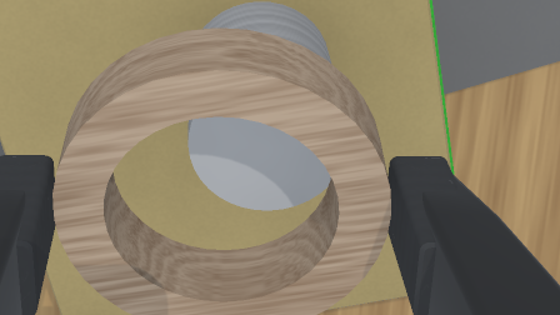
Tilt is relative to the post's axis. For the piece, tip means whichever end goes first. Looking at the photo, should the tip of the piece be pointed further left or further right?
It should be pointed further left.

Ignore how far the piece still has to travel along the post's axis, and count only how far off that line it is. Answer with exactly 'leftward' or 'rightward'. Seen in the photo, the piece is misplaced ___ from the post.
leftward

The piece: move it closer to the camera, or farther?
Closer

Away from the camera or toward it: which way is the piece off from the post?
away

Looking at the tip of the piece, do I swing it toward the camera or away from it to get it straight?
Away

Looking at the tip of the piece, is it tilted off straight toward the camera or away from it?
Toward
